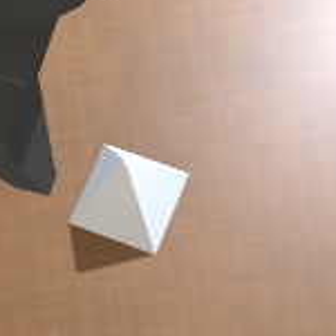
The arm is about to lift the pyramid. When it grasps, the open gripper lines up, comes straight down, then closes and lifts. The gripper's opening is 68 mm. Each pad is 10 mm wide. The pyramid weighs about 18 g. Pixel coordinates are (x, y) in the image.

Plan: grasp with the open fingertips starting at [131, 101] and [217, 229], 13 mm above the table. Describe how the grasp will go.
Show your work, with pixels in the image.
Way in: clear.
The fingers overlap it by 2 mm from their tips.
They meet a corner or a slope.
That's too steep for friction to hold.
Answer: It slips out as the fingers close.
